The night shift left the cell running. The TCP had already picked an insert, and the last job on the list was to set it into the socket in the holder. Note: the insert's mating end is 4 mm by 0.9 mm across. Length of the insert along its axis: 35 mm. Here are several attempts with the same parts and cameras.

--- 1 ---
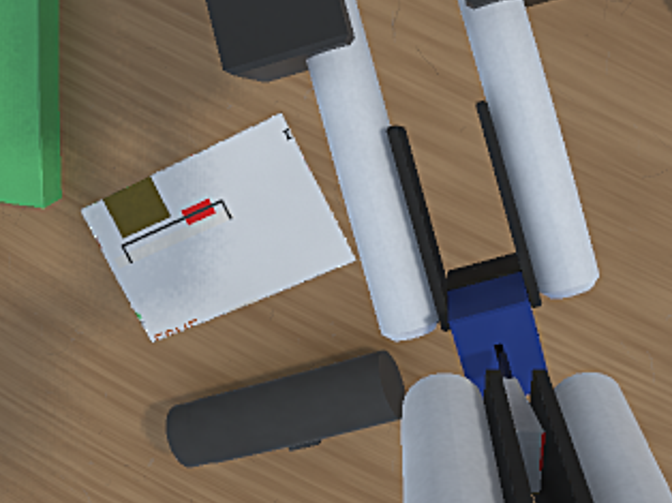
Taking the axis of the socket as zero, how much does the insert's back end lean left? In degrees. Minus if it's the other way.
-2
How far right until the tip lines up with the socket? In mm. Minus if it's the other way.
0
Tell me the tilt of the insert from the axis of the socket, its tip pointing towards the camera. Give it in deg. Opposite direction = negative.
-7
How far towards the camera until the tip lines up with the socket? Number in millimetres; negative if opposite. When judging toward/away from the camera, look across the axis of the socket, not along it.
0
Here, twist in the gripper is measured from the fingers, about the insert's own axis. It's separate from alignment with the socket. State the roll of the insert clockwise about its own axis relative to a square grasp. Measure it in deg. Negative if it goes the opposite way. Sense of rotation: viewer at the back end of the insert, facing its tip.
0
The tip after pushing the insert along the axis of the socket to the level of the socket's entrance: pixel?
x=501, y=357
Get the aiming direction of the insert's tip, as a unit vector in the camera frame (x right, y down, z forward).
[0.05, -0.03, 1.00]

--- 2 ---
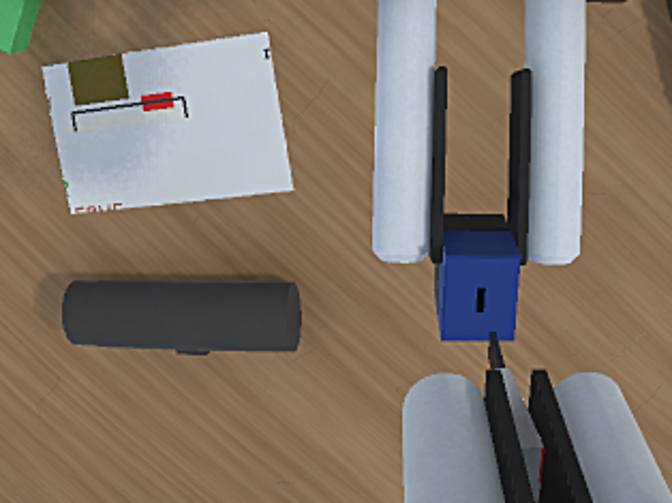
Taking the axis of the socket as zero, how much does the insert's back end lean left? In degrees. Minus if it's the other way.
0
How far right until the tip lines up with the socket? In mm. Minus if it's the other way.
0
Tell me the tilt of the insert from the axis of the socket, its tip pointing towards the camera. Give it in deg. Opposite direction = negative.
0
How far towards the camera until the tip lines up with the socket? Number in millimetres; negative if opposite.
0
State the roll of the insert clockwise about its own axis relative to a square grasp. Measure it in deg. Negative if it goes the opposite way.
0
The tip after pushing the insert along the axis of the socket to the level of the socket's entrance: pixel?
x=480, y=300
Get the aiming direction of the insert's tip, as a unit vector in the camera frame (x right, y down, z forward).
[0.01, -0.17, 0.98]

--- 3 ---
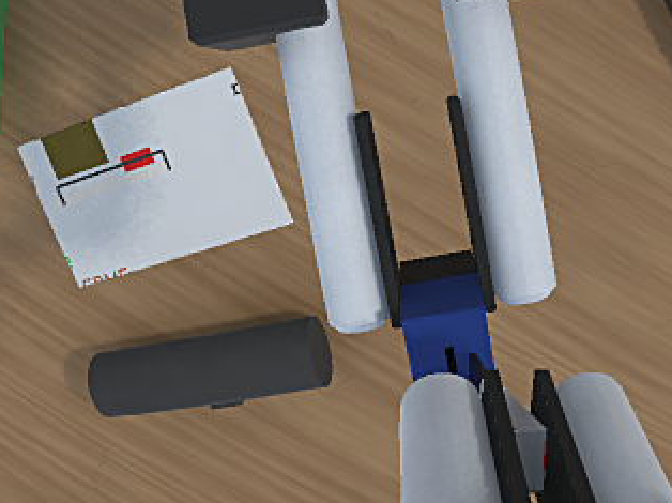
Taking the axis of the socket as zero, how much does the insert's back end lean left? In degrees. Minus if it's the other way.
-7
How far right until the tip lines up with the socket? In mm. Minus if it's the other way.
-3
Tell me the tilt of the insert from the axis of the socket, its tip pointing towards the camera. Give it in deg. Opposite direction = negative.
-9
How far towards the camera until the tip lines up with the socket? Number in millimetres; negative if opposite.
1
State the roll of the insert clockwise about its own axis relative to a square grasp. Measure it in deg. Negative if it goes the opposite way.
0
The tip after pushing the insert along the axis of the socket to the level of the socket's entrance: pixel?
x=471, y=363
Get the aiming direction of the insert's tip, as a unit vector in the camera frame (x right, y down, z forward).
[-0.09, -0.03, 1.00]

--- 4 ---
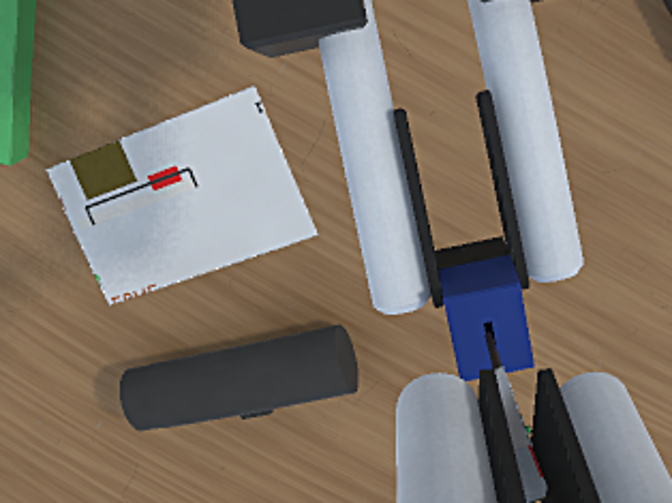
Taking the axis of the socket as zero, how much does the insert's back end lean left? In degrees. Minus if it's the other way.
0
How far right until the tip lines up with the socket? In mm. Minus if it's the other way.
0
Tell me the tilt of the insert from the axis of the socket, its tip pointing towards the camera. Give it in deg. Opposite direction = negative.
0
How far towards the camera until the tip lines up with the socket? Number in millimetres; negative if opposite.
-4
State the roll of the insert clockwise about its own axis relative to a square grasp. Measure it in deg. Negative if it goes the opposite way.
-23
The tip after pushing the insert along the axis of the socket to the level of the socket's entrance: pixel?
x=484, y=315
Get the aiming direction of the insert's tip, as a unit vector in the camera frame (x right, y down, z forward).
[0.01, -0.17, 0.98]

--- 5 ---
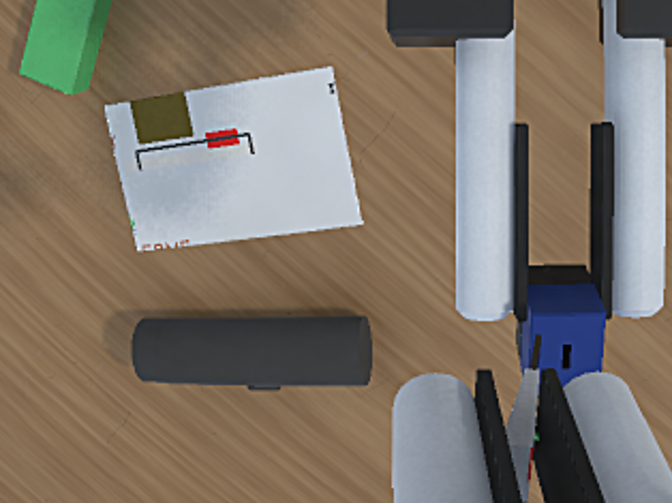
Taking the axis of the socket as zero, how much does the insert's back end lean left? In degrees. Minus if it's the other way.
10
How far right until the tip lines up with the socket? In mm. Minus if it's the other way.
4
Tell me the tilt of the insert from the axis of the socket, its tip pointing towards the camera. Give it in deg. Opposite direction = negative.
-4
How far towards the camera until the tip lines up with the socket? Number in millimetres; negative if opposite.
-9
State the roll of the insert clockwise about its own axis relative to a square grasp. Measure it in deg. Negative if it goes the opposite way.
0
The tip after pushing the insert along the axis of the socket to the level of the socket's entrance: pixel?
x=529, y=313
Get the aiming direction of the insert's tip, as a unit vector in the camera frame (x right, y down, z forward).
[0.23, -0.15, 0.96]

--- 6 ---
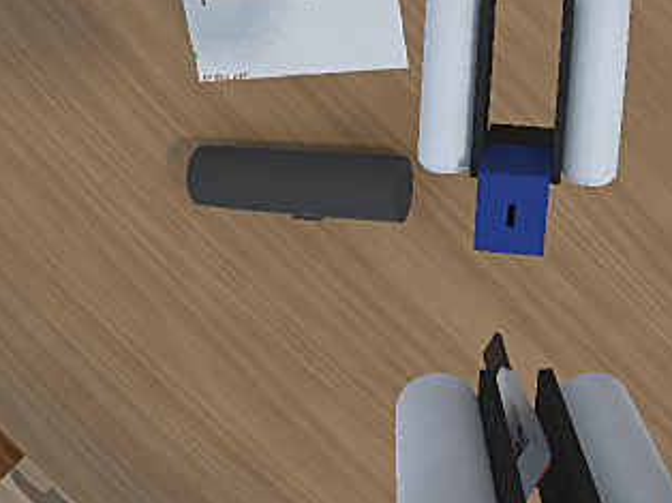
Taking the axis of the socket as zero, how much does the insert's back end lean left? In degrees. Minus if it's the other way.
-10
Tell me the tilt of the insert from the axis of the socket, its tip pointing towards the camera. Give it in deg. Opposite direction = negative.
-11
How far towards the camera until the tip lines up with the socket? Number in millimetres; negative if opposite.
6
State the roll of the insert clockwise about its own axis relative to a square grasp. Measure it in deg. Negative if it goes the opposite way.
26
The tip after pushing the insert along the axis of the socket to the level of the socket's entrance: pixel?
x=508, y=245
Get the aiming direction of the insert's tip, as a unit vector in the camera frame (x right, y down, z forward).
[0.01, -0.17, 0.98]
